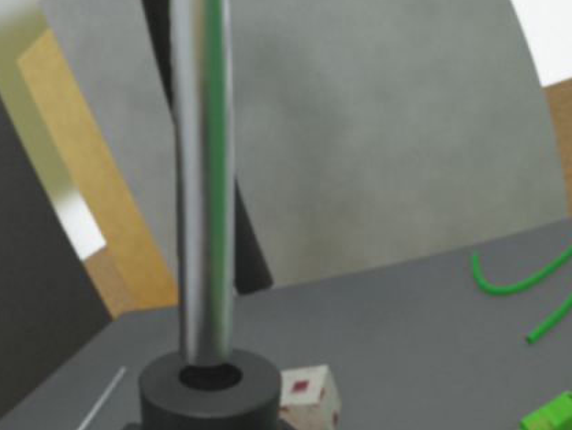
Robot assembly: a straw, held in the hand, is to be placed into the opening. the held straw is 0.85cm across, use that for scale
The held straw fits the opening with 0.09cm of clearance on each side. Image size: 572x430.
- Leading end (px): (205, 353)
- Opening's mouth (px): (210, 375)
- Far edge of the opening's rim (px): (210, 360)
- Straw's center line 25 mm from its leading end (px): (204, 197)
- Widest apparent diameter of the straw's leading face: 53 px
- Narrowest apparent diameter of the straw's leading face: 25 px
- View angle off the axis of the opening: 61°
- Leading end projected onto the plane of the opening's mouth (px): (205, 368)
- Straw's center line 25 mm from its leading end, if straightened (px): (203, 196)
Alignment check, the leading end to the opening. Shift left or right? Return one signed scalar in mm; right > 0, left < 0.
0.9
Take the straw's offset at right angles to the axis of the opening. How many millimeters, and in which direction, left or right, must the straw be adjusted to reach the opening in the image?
0.9 mm, right
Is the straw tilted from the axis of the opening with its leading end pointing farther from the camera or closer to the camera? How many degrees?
3° farther
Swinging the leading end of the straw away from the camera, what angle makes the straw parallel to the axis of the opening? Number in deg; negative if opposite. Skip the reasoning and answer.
-3
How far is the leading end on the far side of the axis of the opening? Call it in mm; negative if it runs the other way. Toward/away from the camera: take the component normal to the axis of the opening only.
2.4
